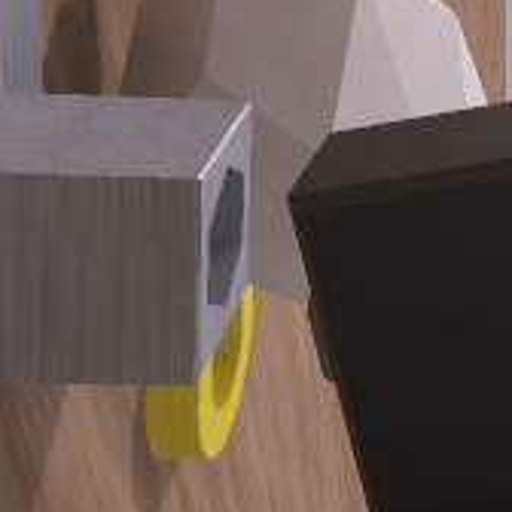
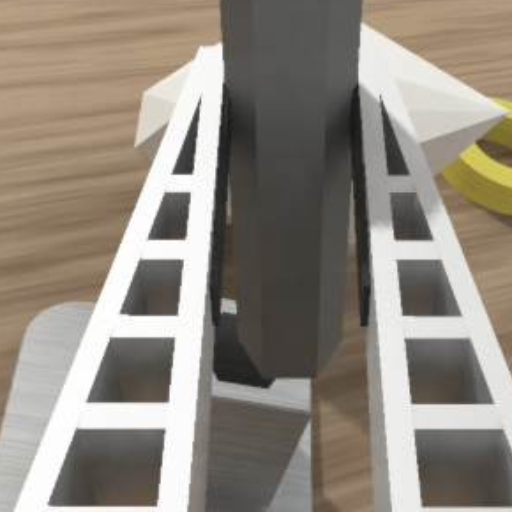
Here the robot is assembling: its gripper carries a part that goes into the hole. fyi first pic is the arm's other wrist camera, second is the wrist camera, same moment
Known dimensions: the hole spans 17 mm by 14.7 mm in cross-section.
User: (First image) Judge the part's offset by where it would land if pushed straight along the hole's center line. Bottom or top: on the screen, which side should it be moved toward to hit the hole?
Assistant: top
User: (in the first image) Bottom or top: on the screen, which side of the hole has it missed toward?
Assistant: bottom
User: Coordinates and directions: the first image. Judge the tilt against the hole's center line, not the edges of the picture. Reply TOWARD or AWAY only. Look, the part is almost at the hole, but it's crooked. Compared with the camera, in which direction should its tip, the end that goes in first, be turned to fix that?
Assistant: TOWARD
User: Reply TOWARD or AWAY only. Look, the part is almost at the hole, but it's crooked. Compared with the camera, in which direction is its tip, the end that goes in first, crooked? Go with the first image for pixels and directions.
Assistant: AWAY
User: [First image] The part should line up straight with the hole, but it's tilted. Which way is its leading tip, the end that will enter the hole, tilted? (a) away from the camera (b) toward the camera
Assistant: a
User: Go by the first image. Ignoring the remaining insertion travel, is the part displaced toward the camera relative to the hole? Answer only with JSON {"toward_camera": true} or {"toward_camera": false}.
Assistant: {"toward_camera": true}
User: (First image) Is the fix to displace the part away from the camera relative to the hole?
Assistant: Yes
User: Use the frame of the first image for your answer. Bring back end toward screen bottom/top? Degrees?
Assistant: Toward screen bottom, 10°
